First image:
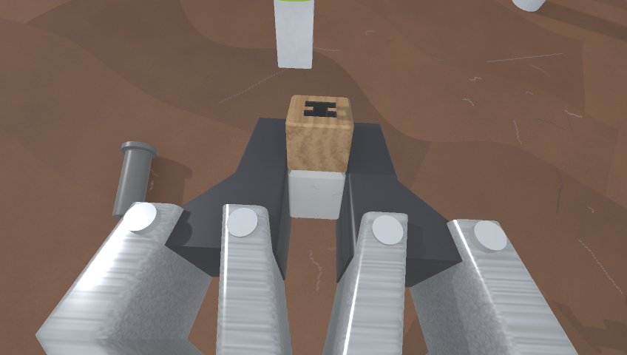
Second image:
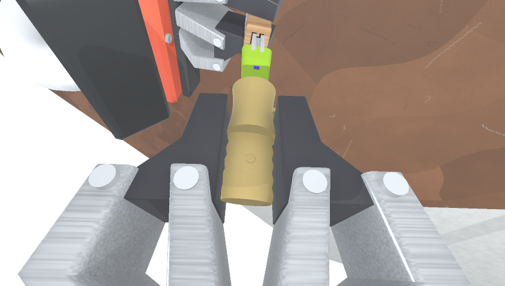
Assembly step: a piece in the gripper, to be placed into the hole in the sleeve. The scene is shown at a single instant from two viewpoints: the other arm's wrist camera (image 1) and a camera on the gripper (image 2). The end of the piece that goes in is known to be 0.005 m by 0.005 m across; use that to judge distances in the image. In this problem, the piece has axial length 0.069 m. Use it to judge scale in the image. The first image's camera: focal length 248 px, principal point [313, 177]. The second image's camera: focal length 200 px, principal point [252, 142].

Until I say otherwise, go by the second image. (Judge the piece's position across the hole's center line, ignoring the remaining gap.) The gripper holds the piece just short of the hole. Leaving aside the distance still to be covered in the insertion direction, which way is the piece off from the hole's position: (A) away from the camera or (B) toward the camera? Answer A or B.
B

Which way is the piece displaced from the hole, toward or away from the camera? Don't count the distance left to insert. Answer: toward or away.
toward

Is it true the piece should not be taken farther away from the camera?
No

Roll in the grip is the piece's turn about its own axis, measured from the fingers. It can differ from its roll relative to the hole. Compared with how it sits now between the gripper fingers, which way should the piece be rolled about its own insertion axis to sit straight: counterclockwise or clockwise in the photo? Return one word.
counterclockwise

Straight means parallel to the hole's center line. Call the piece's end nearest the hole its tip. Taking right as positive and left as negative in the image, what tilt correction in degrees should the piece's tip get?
-2°
